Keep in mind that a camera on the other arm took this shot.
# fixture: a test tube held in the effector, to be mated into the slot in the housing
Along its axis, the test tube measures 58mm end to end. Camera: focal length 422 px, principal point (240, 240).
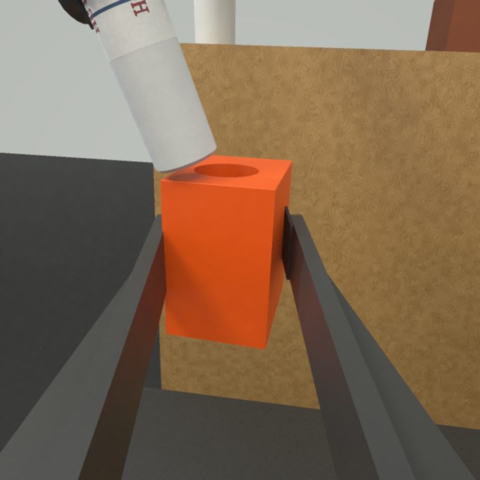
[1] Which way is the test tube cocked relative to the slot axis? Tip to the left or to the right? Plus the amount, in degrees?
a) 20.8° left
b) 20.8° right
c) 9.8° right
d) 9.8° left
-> b
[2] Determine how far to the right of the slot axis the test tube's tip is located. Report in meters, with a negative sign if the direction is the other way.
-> -0.0110
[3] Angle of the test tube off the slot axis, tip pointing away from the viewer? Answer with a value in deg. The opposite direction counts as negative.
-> 2.1
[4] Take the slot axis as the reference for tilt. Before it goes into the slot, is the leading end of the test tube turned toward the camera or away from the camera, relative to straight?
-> away
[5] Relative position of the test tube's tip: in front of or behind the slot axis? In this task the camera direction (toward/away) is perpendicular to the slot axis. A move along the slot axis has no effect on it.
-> In front
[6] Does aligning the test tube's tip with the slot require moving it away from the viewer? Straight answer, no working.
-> Yes
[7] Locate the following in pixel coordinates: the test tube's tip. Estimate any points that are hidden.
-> (187, 161)
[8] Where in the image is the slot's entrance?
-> (226, 170)
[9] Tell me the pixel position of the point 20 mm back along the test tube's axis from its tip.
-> (157, 86)
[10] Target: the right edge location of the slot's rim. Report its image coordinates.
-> (259, 170)
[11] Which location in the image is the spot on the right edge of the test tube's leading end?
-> (214, 151)
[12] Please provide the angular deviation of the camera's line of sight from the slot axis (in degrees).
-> 78.2
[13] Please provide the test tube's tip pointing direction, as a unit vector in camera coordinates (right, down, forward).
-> [0.32, 0.86, 0.40]
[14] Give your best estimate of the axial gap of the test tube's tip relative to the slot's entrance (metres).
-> 0.0043
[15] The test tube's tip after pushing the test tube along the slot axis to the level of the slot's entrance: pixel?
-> (187, 176)
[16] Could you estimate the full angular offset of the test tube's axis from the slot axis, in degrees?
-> 20.9
